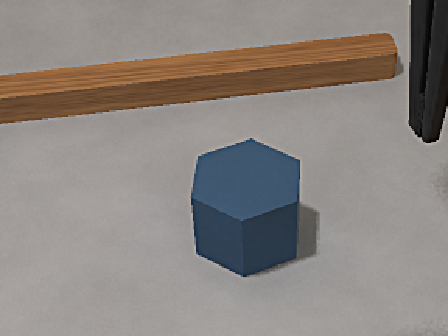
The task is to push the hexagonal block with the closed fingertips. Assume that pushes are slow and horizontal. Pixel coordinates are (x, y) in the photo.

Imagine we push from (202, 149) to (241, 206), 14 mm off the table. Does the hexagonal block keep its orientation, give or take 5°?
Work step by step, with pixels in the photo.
In the photo, it goes mostly down.
The center of mass is at (247, 207). Projected to the push's height, it's at (247, 215).
The push's line passes through the center of mass.
Pushing down, through the center of mass, slides it with almost no turn.
Answer: Yes.
